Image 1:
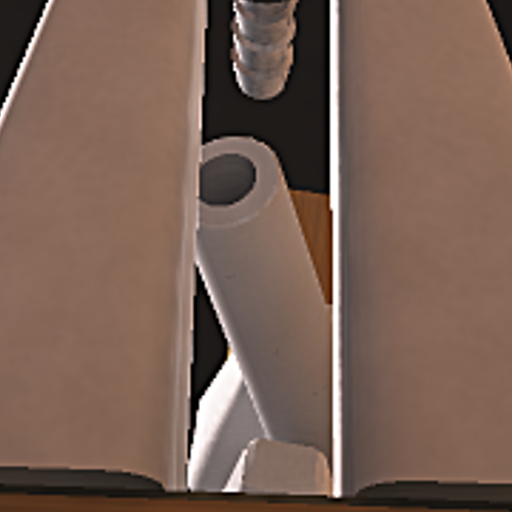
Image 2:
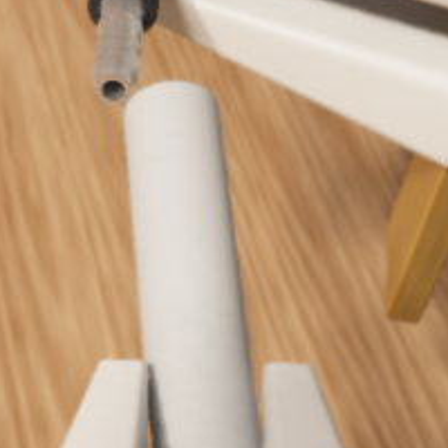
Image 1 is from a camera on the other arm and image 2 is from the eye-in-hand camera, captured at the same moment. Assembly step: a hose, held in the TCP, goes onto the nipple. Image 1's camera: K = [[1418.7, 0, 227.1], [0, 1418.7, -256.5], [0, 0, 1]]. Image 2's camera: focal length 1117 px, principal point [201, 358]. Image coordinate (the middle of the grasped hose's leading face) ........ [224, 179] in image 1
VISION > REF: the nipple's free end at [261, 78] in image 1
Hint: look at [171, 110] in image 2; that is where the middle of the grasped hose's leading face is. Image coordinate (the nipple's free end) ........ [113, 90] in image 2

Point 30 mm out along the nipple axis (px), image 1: [255, 240]
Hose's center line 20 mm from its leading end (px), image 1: [272, 309]
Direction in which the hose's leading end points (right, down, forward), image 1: [-0.24, -0.81, -0.53]
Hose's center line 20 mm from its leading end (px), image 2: [188, 268]
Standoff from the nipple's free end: 7 mm
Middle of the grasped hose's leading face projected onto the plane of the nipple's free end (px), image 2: [173, 75]
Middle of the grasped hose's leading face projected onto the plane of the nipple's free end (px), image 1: [225, 140]
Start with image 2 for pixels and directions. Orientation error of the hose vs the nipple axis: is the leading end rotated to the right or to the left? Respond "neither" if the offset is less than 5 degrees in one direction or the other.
Left
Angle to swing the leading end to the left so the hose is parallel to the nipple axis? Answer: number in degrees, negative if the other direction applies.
-8
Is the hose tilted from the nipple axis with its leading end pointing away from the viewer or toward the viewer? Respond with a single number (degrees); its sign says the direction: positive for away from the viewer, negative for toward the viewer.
-15
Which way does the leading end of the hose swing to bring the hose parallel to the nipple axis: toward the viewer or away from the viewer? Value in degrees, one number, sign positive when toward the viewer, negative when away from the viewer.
-15
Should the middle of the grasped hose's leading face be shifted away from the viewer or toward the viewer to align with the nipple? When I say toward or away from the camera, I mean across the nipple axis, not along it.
Away
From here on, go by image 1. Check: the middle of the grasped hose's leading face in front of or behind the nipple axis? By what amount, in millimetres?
In front, 7 mm
